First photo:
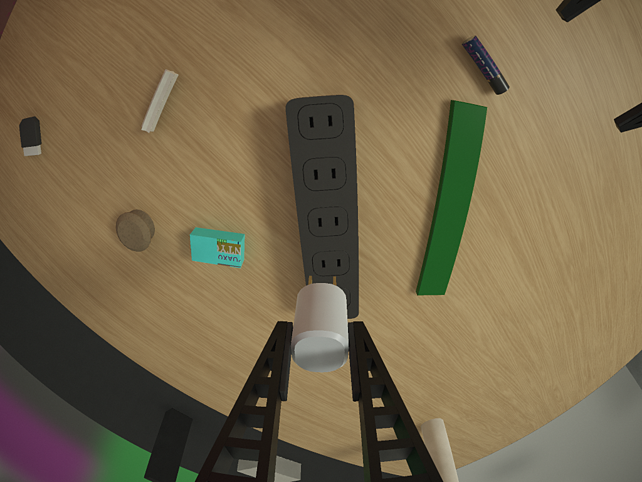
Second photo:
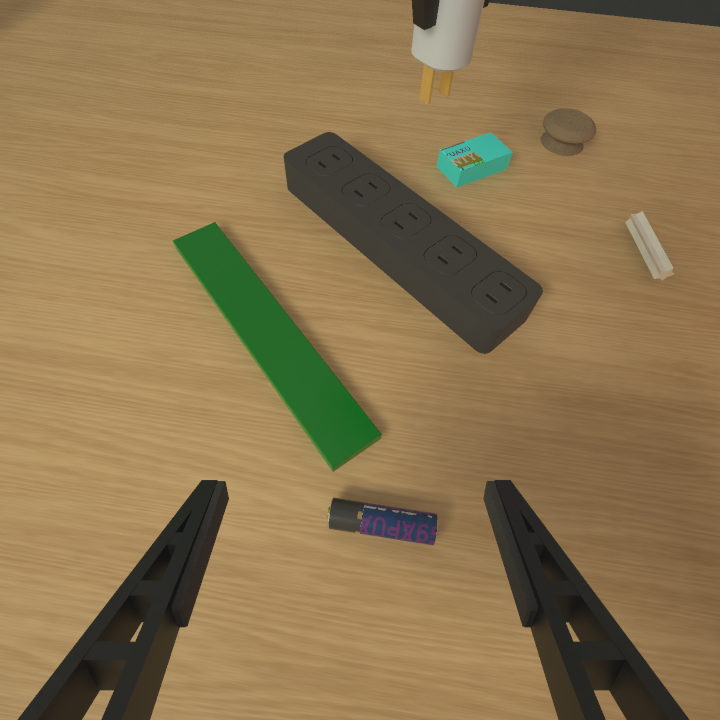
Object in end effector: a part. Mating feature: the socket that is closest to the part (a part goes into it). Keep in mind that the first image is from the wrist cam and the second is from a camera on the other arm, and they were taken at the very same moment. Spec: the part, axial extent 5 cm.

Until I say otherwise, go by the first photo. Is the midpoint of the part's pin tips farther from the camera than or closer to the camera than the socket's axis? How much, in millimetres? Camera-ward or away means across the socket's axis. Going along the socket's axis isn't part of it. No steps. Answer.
2 mm closer
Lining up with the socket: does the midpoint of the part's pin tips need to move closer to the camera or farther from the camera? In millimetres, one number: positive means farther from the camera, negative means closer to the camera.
2
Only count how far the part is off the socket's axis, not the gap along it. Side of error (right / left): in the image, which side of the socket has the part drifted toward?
Left
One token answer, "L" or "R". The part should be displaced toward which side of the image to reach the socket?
R
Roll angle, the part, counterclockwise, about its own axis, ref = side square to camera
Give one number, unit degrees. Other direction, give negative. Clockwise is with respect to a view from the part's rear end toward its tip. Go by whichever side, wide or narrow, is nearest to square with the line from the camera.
2
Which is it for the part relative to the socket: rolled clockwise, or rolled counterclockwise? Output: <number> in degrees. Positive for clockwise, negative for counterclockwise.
4
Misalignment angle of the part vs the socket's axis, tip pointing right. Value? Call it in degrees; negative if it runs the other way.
1
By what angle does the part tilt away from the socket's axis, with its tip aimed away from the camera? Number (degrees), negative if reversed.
-2
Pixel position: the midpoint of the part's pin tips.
(322, 280)
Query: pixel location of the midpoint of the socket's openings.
(328, 222)
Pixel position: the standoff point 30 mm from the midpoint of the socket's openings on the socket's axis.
(328, 240)
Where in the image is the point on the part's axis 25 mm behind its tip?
(321, 313)
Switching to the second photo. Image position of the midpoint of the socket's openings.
(406, 220)
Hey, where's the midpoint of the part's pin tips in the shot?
(434, 98)
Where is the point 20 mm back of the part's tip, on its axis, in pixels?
(441, 53)
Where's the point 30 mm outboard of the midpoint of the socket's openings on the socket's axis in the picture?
(412, 180)
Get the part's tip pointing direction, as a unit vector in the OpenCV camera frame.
[-0.03, 0.54, 0.84]
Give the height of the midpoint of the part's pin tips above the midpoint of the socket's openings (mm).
78
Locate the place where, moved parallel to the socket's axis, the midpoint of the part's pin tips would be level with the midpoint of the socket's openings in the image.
(413, 219)
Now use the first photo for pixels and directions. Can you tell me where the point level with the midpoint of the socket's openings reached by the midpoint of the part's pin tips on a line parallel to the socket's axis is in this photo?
(322, 219)
